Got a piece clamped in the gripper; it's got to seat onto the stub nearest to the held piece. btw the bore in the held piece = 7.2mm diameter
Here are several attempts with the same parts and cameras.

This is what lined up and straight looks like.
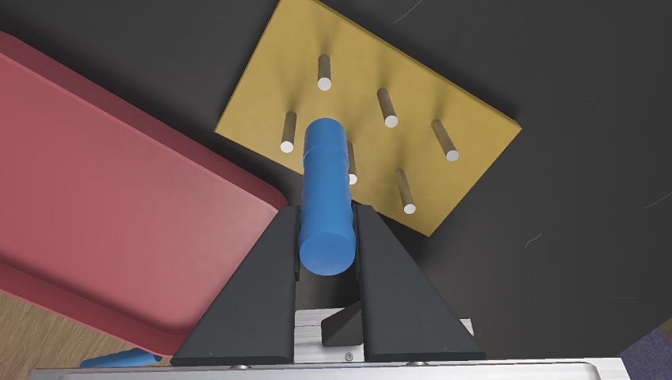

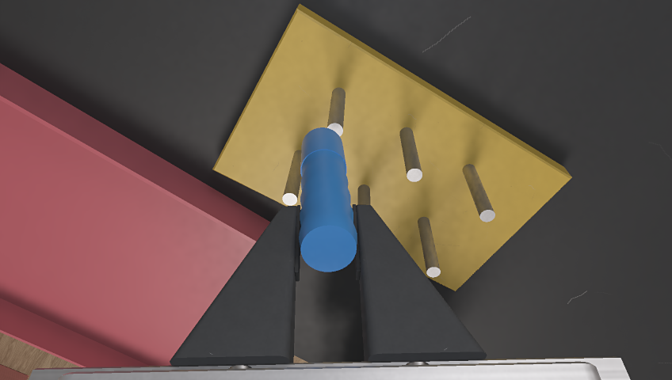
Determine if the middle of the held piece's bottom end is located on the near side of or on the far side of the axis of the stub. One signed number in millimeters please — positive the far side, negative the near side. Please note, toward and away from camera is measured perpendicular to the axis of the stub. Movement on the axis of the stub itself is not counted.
0.7
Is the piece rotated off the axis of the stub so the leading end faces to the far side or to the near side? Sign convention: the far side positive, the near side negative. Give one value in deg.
5.8
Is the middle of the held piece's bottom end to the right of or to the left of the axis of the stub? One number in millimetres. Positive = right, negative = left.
-4.2
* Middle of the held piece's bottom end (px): (322, 146)
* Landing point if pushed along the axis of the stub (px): (324, 130)
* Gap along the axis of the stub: 14.3 mm

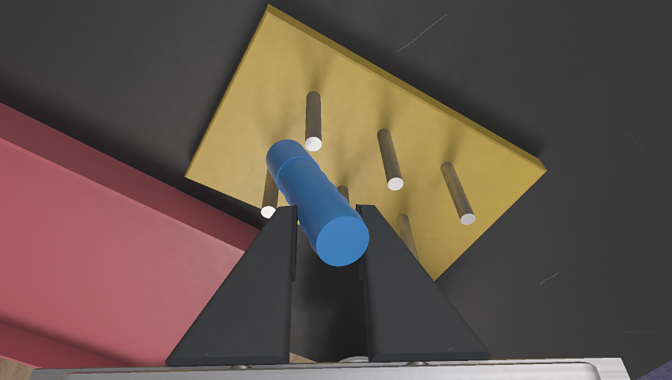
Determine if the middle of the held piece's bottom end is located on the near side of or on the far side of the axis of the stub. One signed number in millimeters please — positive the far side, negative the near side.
2.7
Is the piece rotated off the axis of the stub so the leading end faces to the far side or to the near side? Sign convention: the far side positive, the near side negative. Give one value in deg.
15.7
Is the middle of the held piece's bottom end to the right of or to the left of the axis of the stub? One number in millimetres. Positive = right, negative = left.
-10.2
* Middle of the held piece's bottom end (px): (286, 159)
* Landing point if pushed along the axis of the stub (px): (287, 148)
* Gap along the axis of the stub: 7.6 mm

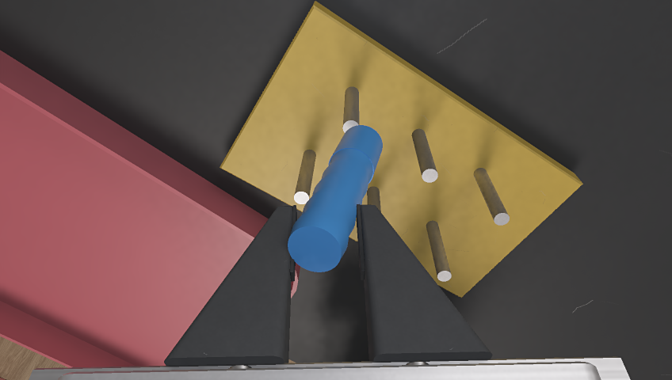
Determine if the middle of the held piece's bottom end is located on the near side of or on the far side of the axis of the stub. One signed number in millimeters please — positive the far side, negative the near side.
1.4
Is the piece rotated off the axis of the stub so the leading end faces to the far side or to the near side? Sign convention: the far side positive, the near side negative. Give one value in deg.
2.5
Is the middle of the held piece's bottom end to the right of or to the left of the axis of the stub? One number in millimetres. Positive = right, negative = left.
4.3
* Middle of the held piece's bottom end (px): (362, 144)
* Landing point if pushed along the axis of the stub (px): (361, 131)
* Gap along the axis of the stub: 12.5 mm

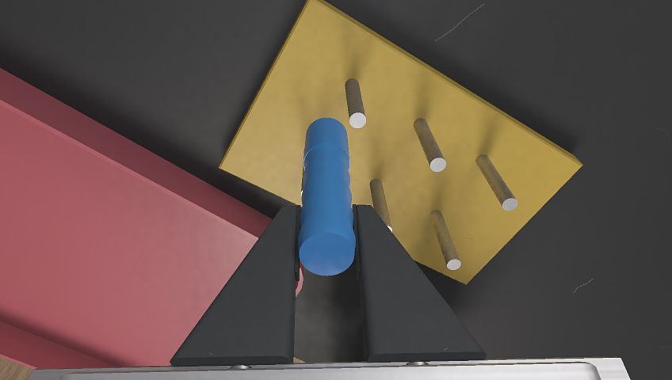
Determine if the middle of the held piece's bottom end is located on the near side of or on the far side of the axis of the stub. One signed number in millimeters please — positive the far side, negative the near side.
1.2
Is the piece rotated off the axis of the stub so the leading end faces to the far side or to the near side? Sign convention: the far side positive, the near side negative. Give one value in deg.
-0.2
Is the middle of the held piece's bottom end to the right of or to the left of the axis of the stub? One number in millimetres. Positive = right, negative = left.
-12.6
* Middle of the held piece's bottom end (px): (326, 136)
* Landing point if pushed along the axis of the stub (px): (326, 126)
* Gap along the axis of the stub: 9.5 mm
